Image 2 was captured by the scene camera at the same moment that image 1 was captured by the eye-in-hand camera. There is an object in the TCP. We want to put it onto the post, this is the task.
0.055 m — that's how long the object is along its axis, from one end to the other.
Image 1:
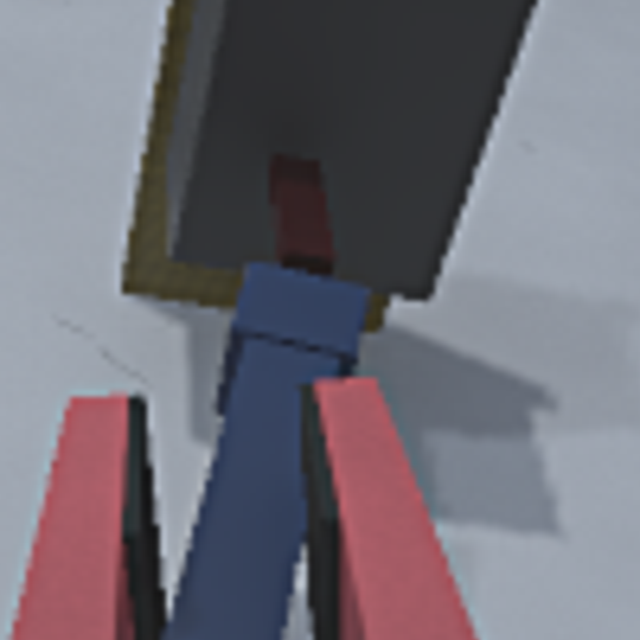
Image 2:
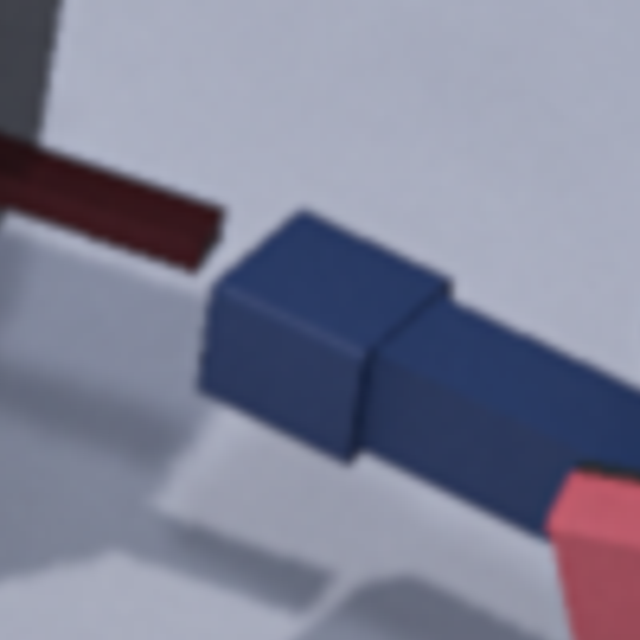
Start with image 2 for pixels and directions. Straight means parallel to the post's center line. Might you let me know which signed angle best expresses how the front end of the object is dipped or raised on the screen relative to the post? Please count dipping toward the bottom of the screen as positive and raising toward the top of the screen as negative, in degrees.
-7°

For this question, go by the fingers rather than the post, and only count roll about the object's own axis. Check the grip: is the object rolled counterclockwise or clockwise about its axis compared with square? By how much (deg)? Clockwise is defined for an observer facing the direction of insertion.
12° clockwise

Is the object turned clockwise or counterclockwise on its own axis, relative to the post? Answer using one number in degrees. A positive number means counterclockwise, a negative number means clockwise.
+3

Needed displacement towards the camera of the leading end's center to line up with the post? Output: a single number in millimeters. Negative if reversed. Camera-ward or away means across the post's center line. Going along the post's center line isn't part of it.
+2.1

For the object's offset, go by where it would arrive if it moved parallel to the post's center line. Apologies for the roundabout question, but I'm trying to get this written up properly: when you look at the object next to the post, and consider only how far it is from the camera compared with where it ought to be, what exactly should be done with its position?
Move it closer to the camera

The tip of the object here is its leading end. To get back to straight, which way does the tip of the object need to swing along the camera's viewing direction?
Toward the camera

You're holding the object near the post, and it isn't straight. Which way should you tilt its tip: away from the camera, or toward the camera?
toward
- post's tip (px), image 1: [307, 268]
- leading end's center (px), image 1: [300, 316]
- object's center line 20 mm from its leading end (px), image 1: [274, 430]
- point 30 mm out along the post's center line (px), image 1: [334, 457]
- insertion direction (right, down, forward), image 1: [-0.06, -0.75, 0.65]
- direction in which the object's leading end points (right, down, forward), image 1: [0.15, -0.71, 0.69]
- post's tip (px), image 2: [212, 242]
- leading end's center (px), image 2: [247, 298]
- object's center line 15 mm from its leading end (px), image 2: [430, 386]
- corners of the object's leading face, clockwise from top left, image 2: [207, 281], [302, 201], [286, 314], [191, 395]
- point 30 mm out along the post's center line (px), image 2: [620, 379]
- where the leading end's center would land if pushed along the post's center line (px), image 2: [205, 284]
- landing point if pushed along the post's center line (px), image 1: [298, 298]
